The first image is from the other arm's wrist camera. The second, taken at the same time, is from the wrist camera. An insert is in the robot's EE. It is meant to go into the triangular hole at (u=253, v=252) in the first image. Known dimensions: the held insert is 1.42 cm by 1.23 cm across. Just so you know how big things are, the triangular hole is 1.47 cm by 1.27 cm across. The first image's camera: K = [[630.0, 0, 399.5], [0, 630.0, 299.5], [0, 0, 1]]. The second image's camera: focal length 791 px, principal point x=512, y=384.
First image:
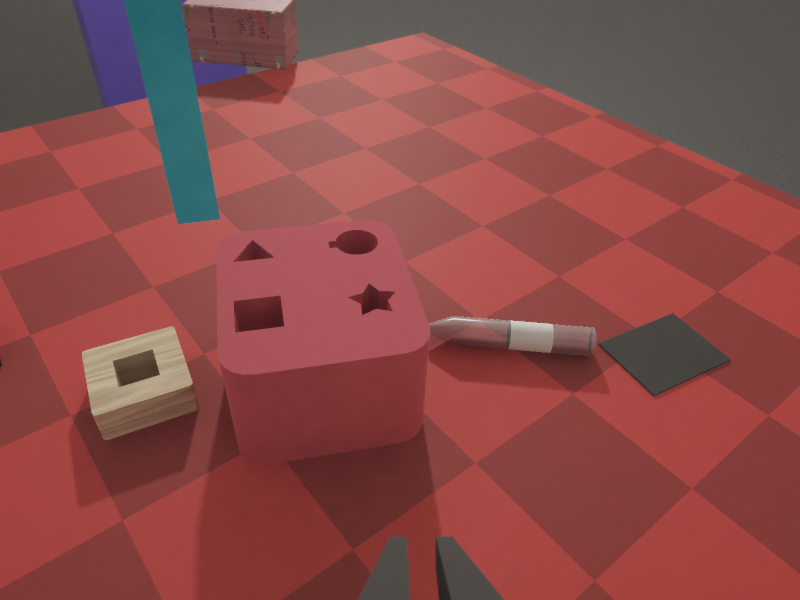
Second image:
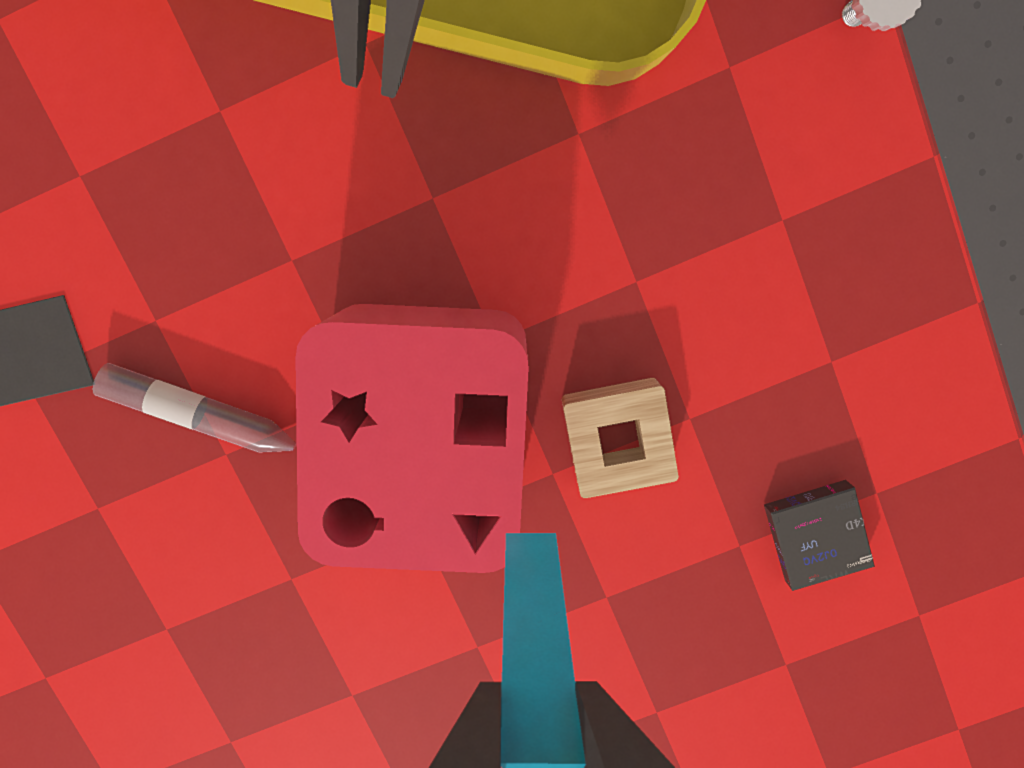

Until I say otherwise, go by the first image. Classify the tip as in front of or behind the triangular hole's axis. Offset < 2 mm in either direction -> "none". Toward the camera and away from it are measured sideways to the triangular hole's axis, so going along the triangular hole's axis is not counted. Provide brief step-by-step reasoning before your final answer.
The first image: tip at x=198, y=215, triangular hole at x=253, y=252
The second image: tip at x=530, y=546, triangular hole at x=476, y=528
Let g be the gap along the axis, d the offset away from the first image's camera, and s the offset to the right in the first image
s ≈ -16.6 mm
In the first image it looks 15.2 mm out along the axis: 0.81 g + 0.59 d + 0.02 s = 15.2
In the second image it looks 3.3 mm out along the axis: 0.39 g + 0.91 d + 0.14 s = 3.3
Solving: g = 21.3 mm, d = -3.0 mm
=> in front

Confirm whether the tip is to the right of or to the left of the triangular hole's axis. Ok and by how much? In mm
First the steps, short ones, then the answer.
Tip at x=198, y=215, triangular hole at x=253, y=252
Gap along the axis ≈ 21.4 mm
Pushed straight in, it lands at x=209, y=264
Its miss has a component of 45.7 px to the left
Scale that way ≈ 2.76 px/mm
Offset = 45.7 / 2.76 = 16.6 mm
=> 16.6 mm left
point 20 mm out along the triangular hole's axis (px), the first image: x=246, y=207
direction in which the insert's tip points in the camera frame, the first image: [-0.03, 0.75, 0.66]
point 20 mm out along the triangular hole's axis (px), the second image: x=473, y=555
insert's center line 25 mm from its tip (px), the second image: x=532, y=586
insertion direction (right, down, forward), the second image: [0.00, -0.21, 0.98]
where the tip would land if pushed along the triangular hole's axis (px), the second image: x=529, y=518
